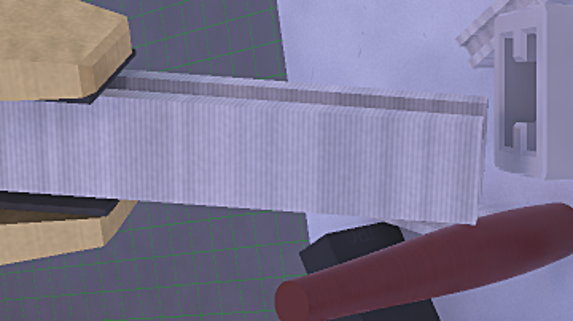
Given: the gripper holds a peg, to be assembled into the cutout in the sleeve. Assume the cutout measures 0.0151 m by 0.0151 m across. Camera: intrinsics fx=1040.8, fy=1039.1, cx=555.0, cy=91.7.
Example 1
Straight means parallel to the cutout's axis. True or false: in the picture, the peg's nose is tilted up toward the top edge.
False
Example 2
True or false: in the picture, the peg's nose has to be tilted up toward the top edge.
True
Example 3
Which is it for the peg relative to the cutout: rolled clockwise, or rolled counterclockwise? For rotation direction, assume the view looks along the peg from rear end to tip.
clockwise
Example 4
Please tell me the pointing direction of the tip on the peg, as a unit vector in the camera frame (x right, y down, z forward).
[1.00, 0.07, 0.02]
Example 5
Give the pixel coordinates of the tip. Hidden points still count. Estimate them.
[482, 158]
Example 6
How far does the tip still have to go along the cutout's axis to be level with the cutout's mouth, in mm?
4.7 mm
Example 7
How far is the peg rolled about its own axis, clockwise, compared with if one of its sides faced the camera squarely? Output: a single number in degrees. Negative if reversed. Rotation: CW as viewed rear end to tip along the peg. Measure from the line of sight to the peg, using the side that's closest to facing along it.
18.6
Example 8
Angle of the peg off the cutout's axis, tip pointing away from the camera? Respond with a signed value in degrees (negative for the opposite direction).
-18.5
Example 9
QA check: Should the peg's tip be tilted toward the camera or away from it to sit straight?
The tip should be tilted 18.5° away from the camera.
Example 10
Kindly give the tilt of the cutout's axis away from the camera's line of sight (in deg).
72.4 degrees
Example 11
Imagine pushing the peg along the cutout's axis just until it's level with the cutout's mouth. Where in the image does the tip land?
[517, 157]
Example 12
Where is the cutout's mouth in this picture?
[516, 92]
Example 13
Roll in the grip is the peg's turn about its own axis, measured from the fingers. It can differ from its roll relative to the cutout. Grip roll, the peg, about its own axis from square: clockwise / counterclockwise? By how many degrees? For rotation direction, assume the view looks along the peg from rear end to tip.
counterclockwise, 11.9 degrees
